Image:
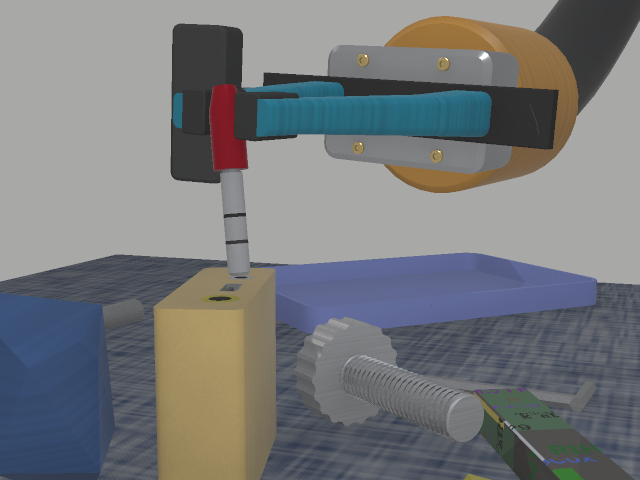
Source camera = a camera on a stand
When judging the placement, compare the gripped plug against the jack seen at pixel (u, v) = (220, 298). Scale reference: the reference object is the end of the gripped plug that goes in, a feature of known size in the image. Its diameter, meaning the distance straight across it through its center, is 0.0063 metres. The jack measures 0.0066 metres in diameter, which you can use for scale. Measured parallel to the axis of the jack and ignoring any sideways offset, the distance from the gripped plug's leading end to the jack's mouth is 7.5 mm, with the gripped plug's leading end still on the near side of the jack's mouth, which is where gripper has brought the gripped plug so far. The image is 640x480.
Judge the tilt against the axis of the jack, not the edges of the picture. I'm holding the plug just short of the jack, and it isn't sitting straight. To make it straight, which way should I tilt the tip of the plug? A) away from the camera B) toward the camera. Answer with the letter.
A
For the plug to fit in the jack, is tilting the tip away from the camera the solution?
Yes
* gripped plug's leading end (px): x=239, y=275
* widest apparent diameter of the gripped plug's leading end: 16 px
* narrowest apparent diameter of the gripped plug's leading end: 1 px
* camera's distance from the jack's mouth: 25.8 cm
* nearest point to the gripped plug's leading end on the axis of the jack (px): x=219, y=272
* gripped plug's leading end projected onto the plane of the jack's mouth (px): x=239, y=301
